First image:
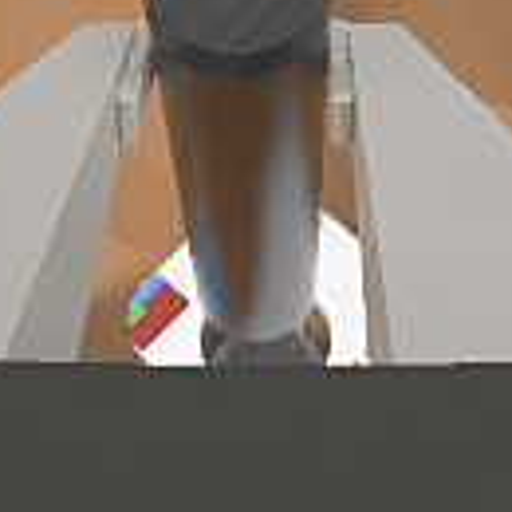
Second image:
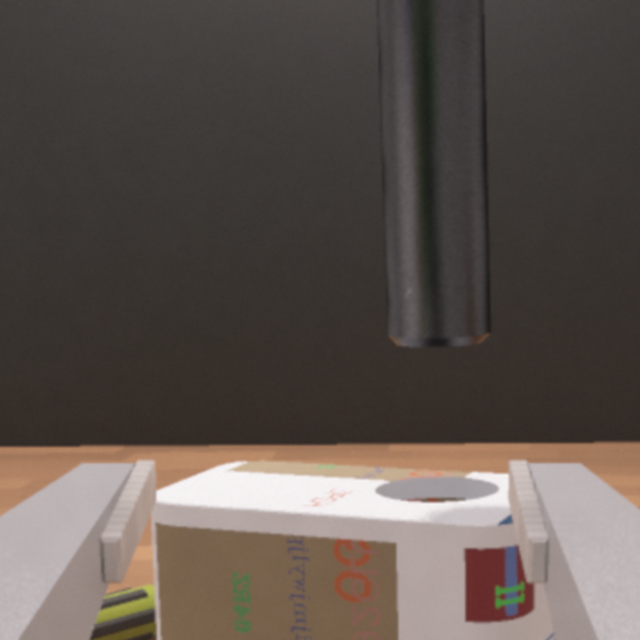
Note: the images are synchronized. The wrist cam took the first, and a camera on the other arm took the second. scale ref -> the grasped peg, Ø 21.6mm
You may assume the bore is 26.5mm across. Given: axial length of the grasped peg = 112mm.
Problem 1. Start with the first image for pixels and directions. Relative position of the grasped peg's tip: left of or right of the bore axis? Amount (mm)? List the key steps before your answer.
Tip at (256, 286), bore at (265, 337)
Gap along the axis ≈ 31.0 mm
Pushed straight in, it lands at (260, 337)
Its miss has a component of 5.2 px left
Scale that way ≈ 5.05 px/mm
Offset = 5.2 / 5.05 = 1.0 mm
Final answer: Left, 1.0 mm
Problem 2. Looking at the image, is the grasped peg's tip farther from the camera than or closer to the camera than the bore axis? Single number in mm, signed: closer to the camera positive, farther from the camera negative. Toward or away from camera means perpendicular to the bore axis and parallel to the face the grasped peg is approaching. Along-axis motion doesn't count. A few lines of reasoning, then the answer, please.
The first image: tip at (256, 286), bore at (265, 337)
The second image: tip at (439, 342), bore at (437, 489)
Let g be the gap along the axis, d the offset away from the first image's camera, and s the offset to the right in the first image
s ≈ -1.0 mm
In the first image it looks 9.2 mm out along the axis: 0.29 g + 0.96 d + 0.01 s = 9.2
In the second image it looks 30.4 mm out along the axis: 0.98 g - 0.19 d - 0.09 s = 30.4
Solving: g = 31.0 mm, d = 0.2 mm
Final answer: -0.2
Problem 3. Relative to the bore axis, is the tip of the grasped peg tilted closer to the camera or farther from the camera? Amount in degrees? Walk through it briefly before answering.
Tip at (256, 286)
50 mm back along its center line: (249, 185)
If it were straight, that would be at (249, 179)
The difference has a component of 6.2 px closer to the camera
At about 6.13 px/mm, that's 6.2 / 6.13 = 1.0 mm
Its top leans asin(1.0 / 50) = 1° that way, so its tip points farther from the camera
Final answer: Farther, 1°
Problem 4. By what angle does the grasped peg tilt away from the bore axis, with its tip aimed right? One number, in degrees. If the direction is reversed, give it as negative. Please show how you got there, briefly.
Tip at (256, 286)
50 mm back along its center line: (249, 185)
If it were straight, that would be at (249, 179)
The difference has a component of 0.2 px right
At about 6.67 px/mm, that's 0.2 / 6.67 = 0.0 mm
Its top leans asin(0.0 / 50) = 0° that way
Final answer: 0
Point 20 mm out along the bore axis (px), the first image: (263, 306)
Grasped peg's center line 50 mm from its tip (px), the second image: (432, 97)
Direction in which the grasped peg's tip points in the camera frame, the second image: [0.03, 0.99, 0.15]
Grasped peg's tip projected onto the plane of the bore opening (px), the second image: (441, 488)
